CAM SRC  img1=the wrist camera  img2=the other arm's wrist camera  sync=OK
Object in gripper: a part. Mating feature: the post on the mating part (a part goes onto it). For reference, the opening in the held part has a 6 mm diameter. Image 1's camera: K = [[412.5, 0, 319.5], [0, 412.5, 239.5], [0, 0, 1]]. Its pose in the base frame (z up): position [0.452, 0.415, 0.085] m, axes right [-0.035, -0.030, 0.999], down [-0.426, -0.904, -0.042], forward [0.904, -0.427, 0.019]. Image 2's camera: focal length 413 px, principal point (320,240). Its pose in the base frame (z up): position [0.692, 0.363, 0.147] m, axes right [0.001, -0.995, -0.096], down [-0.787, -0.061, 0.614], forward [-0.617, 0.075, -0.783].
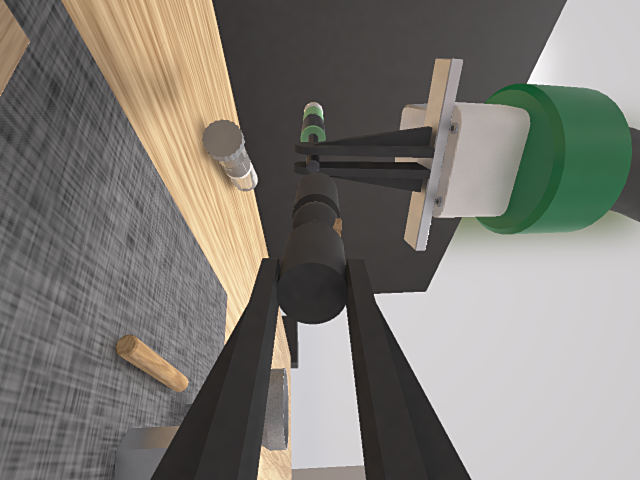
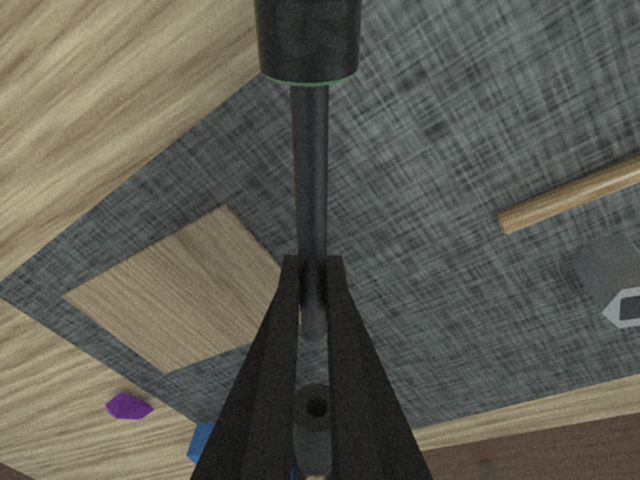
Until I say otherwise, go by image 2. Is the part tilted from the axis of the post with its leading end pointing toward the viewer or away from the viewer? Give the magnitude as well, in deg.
1 deg toward

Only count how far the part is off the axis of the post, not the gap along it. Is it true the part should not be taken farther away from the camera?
No

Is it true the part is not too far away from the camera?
Yes

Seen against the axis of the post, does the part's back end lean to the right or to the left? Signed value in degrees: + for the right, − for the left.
-1

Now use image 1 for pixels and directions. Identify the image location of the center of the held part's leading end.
(317,191)

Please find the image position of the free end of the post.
(312,167)

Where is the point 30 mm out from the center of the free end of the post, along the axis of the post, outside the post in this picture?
(312,190)

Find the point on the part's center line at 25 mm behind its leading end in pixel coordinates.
(315,218)

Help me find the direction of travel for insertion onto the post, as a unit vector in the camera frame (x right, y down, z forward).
[-0.01, -0.43, 0.90]

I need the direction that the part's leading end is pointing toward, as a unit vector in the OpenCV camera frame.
[0.01, -0.42, 0.91]

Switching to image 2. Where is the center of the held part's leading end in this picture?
(317,406)

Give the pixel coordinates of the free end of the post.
(313,333)

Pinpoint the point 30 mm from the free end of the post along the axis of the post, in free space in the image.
(314,402)

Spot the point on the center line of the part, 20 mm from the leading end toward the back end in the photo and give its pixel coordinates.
(316,439)

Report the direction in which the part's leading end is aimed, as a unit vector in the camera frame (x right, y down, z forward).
[0.01, -0.76, -0.65]

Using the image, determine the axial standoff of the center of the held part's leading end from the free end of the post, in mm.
29.4

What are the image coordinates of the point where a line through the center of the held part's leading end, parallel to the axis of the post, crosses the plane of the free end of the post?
(316,338)

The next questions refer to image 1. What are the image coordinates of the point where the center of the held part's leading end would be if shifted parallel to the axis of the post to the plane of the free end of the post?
(316,168)
